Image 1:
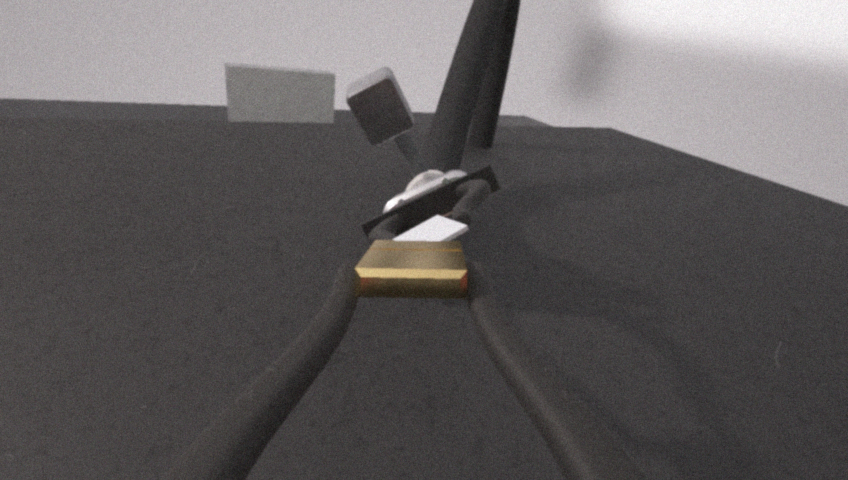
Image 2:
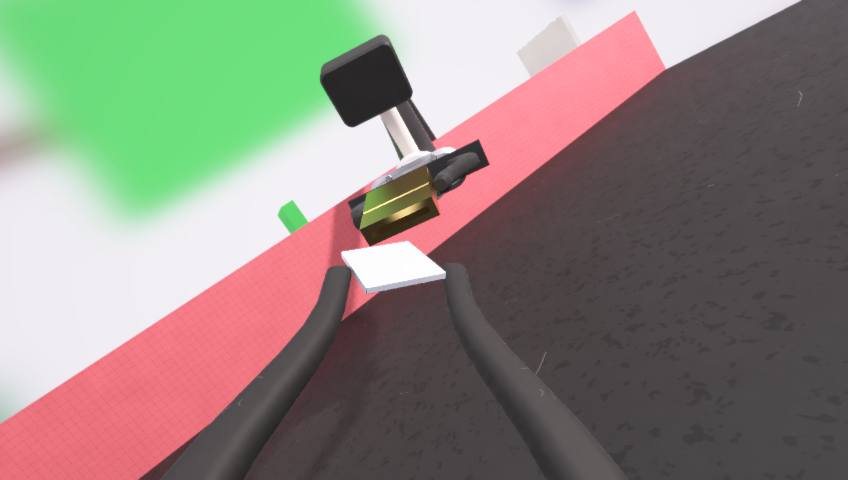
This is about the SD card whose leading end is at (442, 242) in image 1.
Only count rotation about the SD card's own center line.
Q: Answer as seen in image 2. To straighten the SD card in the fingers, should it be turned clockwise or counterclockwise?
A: Clockwise
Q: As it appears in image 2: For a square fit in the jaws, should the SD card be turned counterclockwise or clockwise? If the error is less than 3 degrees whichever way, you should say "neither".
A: neither
